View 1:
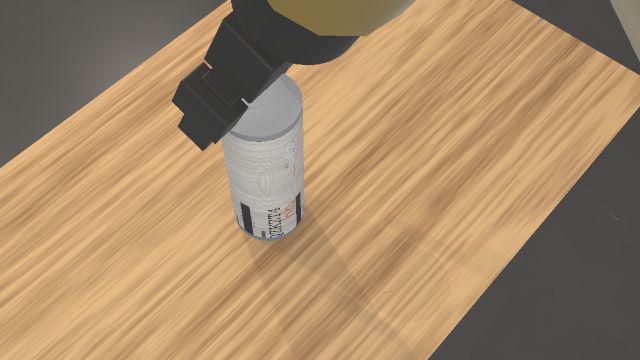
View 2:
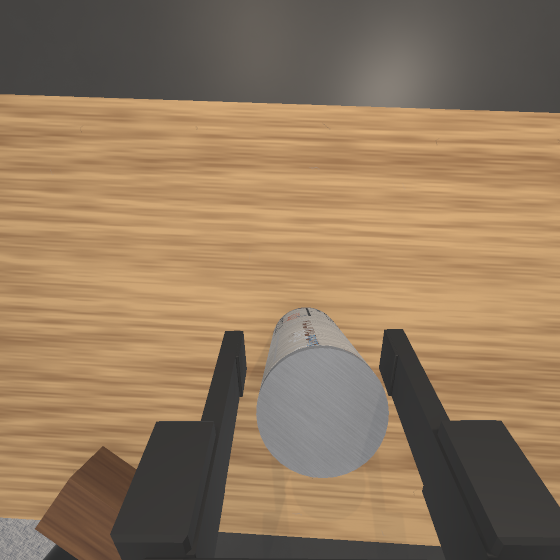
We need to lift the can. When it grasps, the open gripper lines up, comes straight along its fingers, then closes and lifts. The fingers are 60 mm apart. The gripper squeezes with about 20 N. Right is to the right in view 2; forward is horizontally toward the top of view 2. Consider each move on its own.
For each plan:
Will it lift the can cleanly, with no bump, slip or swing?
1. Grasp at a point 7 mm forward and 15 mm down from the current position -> Yes
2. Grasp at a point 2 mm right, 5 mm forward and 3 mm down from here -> Yes
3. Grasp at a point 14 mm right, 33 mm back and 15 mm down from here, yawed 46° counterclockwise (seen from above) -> Yes
